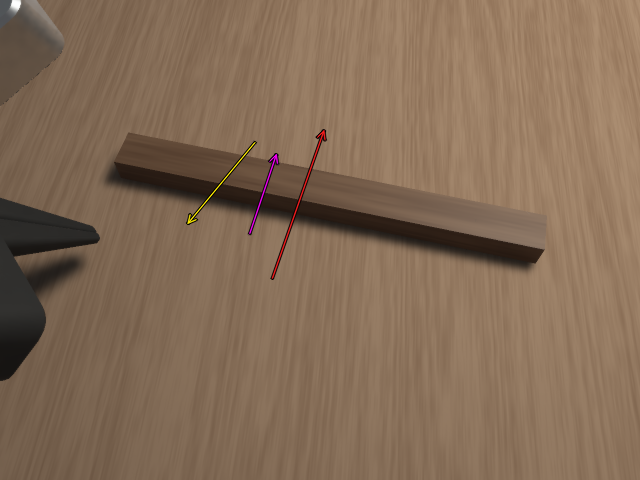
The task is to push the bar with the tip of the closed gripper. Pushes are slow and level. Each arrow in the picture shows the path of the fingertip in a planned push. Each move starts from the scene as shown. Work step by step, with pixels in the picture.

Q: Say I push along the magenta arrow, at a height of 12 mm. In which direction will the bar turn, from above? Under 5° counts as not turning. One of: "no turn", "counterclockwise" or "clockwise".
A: Center of mass: (325, 196)
Path: (249, 233) to (276, 154)
Looking along the push, its line passes 34 mm left of the center of mass.
Pushing on the left turns it clockwise.
Answer: clockwise

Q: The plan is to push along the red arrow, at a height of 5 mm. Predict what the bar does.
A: Center of mass: (325, 196)
Path: (272, 278) to (323, 131)
Looking along the push, its line passes 14 mm left of the center of mass.
Pushing on the left turns it clockwise.
Answer: It slides, and turns clockwise by about 30° (seen from above).
